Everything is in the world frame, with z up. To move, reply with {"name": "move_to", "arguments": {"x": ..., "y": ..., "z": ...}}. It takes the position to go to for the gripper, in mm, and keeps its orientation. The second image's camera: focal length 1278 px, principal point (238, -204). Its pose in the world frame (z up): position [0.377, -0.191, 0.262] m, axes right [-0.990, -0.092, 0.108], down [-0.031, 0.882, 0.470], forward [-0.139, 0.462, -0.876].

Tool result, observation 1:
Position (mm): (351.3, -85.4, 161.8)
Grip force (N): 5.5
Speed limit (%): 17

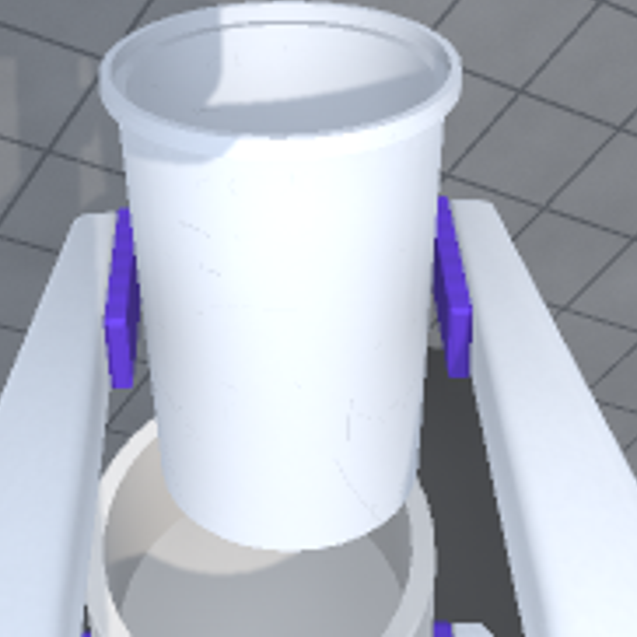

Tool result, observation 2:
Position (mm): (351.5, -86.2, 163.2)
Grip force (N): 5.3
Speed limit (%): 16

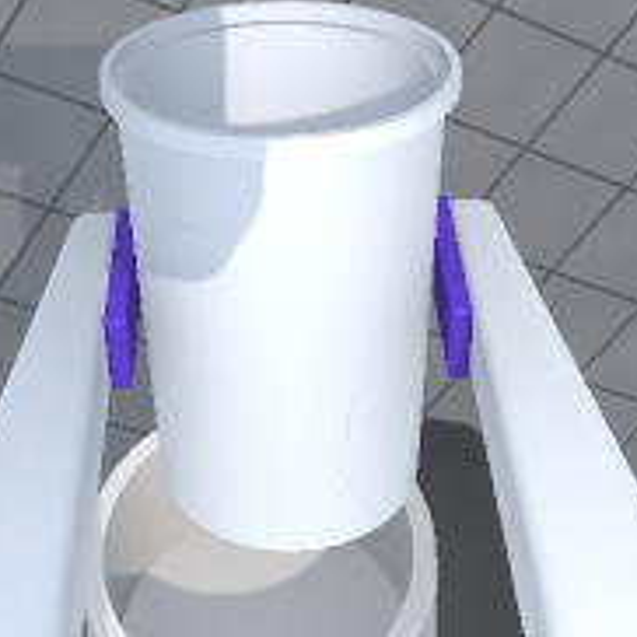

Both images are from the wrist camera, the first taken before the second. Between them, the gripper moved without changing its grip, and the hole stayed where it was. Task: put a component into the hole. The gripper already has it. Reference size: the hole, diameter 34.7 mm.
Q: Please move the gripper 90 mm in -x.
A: {"name": "move_to", "arguments": {"x": 261.5, "y": -86.2, "z": 163.2}}
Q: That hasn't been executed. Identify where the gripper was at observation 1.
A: (351.3, -85.4, 161.8)
